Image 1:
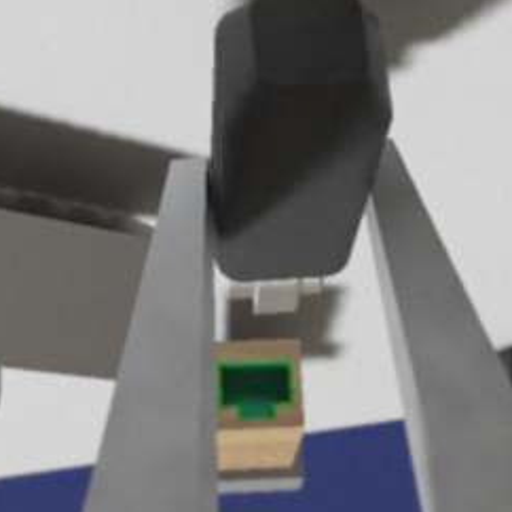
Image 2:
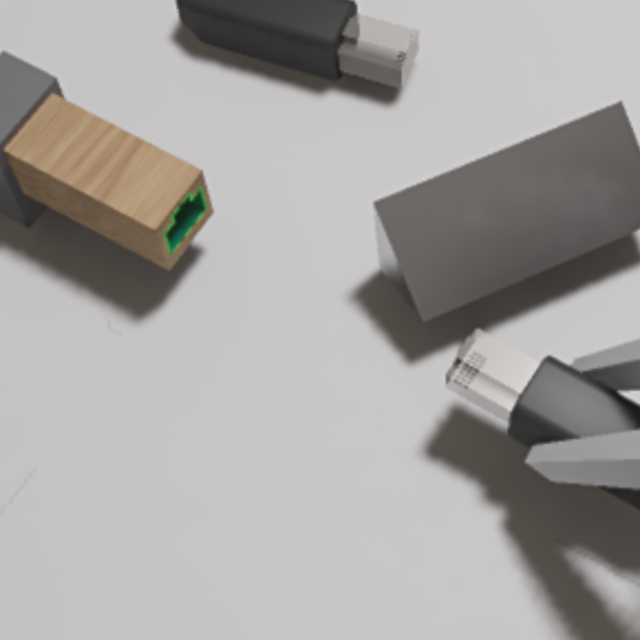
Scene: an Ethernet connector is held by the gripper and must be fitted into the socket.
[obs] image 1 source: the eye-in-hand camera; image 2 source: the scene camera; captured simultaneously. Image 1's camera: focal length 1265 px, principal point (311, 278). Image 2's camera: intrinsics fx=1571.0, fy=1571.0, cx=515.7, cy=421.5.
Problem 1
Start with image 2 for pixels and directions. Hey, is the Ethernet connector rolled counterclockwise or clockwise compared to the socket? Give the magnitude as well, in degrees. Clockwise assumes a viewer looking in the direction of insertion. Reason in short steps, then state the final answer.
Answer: Across its tip, its midline runs from (445, 381) to (475, 334)
Matched to the socket, that would run from (445, 380) to (475, 335)
So it's rolled about 2° counterclockwise
Answer: Counterclockwise, 2°
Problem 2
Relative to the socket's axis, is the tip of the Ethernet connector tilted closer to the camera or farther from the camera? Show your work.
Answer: If it were straight, the Ethernet connector would be seen about 76° from end-on
It's seen about 78° from end-on
Its tail end leans 78 - 76 = 2° farther from the camera, so its tip points closer to the camera
Answer: Closer
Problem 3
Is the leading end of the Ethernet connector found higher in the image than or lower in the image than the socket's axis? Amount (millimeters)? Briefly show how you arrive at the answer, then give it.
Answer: Tip at (460, 357), socket at (185, 221)
Gap along the axis ≈ 64.5 mm
Pushed straight in, it lands at (185, 214)
Its miss has a component of 6.2 px up in the image
Scale that way ≈ 4.93 px/mm
Offset = 6.2 / 4.93 = 1.3 mm
Answer: Higher, 1.3 mm
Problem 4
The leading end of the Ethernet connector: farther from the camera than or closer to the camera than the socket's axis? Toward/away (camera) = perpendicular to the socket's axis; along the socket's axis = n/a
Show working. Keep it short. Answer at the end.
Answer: Image 2: tip at (460, 357), socket at (185, 221)
Image 1: tip at (271, 271), socket at (255, 384)
Let g be the gap along the axis, d the offset away from image 2's camera, and s the offset downward in image 2
s ≈ -1.3 mm
In image 2 it looks 58.1 mm out along the axis: 0.91 g + 0.42 d = 58.1
In image 1 it looks 14.1 mm out along the axis: 0.25 g + 0.79 d + 0.55 s = 14.1
Solving: g = 64.6 mm, d = -1.7 mm
Answer: Closer
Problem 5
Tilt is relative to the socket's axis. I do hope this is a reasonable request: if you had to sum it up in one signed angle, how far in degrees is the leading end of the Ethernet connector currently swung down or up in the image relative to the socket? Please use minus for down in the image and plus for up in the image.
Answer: +2°
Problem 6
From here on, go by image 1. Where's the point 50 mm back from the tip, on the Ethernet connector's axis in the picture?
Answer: (305, 62)
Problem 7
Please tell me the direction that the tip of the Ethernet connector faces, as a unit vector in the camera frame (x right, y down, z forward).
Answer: [-0.09, 0.37, 0.93]
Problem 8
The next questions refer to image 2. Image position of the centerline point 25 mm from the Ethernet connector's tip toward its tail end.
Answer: (571, 419)
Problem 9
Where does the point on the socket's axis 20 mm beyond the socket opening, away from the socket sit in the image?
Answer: (268, 264)
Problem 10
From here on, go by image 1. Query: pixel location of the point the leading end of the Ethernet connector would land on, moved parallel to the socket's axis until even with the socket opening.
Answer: (252, 394)
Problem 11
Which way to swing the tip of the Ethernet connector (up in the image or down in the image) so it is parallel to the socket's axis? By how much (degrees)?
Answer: Up, 2°
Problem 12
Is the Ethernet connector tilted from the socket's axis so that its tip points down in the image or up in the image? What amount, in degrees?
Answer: Down, 2°
